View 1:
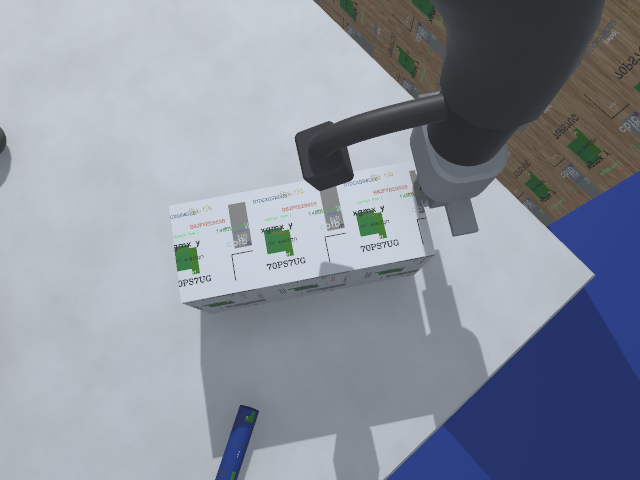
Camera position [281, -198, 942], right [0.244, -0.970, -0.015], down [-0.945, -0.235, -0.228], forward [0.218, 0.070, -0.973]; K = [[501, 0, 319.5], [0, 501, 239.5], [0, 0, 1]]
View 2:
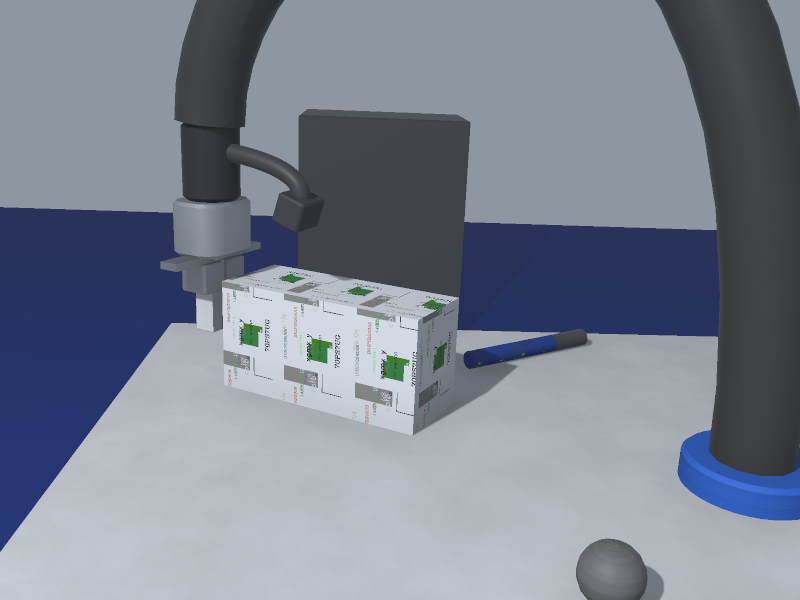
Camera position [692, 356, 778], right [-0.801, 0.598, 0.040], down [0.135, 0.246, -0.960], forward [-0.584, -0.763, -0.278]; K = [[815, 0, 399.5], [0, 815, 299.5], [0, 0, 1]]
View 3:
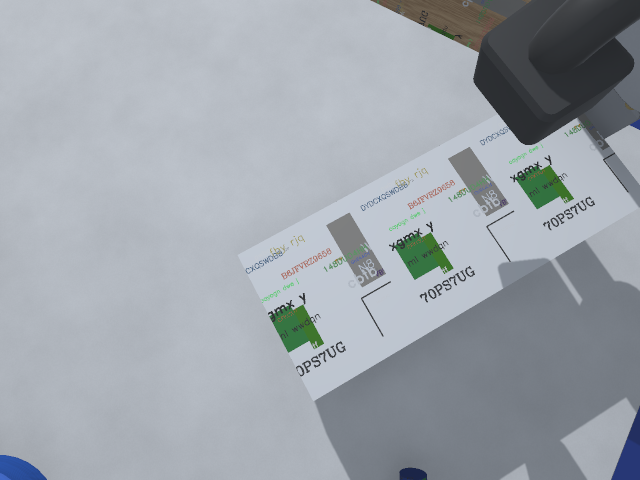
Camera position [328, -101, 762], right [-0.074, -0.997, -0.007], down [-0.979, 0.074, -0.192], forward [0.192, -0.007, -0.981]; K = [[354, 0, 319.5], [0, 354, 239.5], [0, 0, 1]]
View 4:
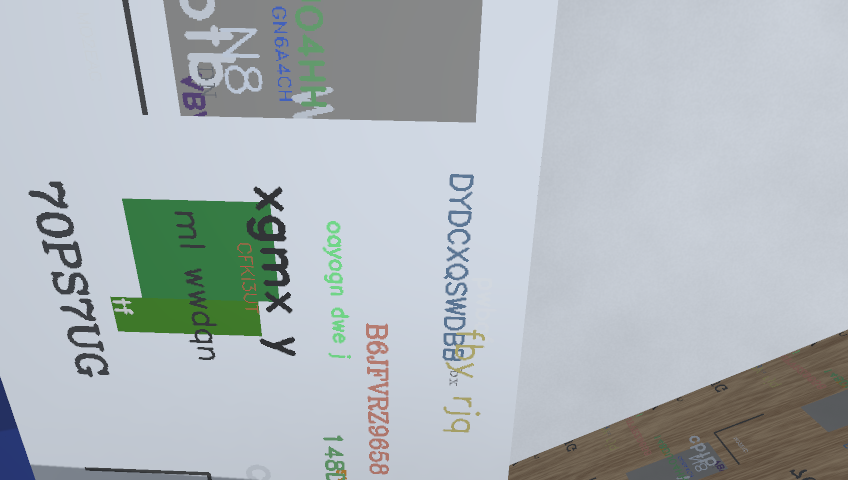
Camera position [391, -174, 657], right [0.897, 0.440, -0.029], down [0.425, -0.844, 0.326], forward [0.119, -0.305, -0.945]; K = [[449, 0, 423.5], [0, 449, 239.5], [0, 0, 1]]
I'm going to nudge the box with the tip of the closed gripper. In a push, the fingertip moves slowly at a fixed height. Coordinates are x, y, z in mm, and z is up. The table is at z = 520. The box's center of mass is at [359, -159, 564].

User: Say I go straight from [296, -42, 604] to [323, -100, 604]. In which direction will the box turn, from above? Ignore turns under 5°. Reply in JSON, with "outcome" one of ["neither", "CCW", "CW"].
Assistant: {"outcome": "neither"}
